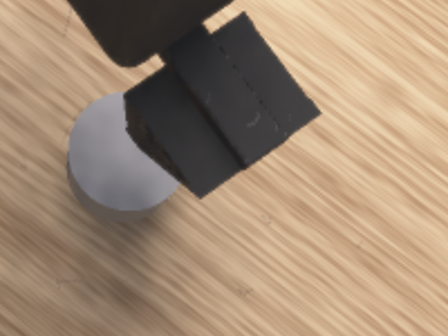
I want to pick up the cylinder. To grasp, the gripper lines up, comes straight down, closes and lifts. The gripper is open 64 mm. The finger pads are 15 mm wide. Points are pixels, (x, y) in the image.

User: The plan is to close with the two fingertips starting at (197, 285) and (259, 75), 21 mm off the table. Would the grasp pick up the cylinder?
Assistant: No
